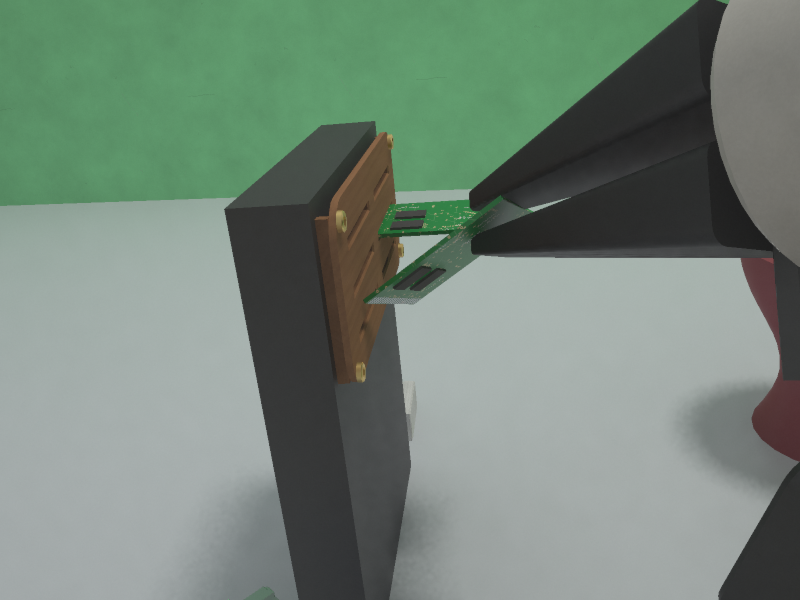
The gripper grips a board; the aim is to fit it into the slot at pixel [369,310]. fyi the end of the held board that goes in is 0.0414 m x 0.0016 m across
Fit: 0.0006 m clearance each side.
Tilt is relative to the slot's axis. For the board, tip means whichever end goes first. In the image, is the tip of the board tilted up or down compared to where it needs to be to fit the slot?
down
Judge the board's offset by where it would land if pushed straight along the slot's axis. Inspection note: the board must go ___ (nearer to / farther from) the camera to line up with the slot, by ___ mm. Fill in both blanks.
Nearer to, 7.0 mm
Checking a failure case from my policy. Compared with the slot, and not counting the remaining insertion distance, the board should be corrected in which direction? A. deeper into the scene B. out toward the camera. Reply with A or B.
B
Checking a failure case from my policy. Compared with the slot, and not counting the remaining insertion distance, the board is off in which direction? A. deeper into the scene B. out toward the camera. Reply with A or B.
A
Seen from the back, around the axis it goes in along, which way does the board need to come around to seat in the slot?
Counterclockwise
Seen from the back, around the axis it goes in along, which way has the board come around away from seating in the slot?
Clockwise
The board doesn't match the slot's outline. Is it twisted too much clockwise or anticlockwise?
clockwise
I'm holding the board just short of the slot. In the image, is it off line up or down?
up
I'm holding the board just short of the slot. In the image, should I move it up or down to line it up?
down
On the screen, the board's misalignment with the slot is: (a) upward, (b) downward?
(a) upward
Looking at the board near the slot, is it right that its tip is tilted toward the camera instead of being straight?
No
